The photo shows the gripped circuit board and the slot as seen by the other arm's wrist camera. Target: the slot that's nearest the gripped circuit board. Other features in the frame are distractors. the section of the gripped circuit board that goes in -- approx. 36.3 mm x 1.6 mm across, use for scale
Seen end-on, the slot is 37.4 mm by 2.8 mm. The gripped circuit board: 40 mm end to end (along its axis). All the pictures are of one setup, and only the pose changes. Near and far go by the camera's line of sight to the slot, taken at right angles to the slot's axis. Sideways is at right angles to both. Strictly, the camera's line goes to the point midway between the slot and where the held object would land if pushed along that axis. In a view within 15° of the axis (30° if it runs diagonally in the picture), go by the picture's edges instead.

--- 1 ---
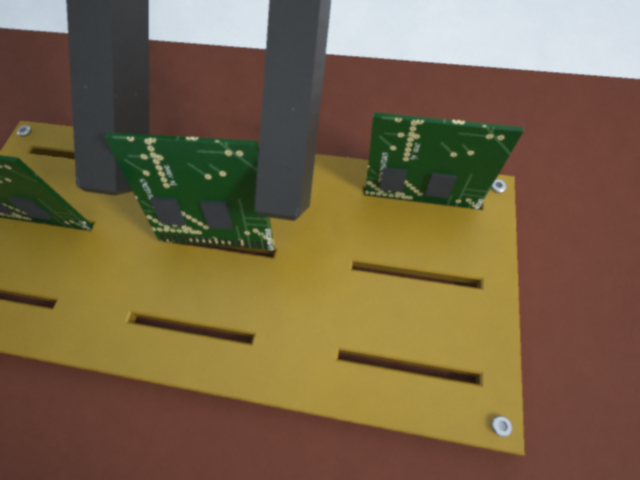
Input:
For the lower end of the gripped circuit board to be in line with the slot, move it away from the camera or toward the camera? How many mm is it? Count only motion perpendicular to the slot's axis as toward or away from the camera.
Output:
away, 0.6 mm

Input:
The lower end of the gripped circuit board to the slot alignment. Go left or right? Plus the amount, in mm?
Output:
0.0 mm

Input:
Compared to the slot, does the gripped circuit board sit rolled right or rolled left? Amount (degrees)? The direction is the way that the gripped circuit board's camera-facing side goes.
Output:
right, 5°
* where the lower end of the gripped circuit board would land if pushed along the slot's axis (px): (217, 245)
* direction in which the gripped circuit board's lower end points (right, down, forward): [0.02, 0.61, 0.79]

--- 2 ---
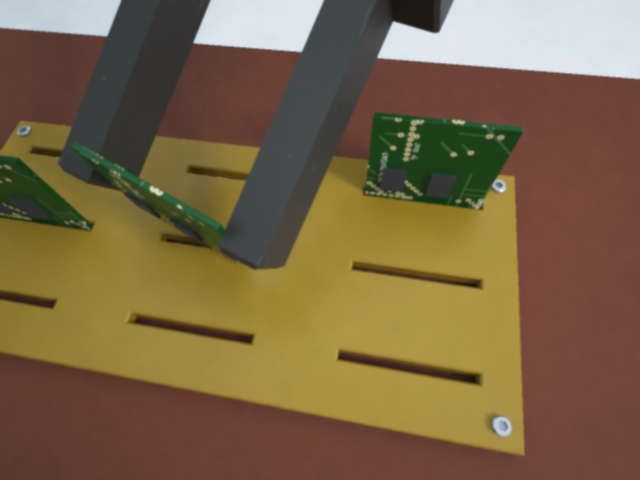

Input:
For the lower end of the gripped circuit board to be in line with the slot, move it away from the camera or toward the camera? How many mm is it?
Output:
toward, 4.6 mm

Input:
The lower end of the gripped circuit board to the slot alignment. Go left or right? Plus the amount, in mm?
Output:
right, 4.5 mm

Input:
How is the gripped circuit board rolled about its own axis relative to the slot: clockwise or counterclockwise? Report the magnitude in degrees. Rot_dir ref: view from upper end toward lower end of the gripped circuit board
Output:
clockwise, 19°
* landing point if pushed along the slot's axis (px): (196, 241)
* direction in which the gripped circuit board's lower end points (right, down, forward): [-0.05, 0.23, 0.97]
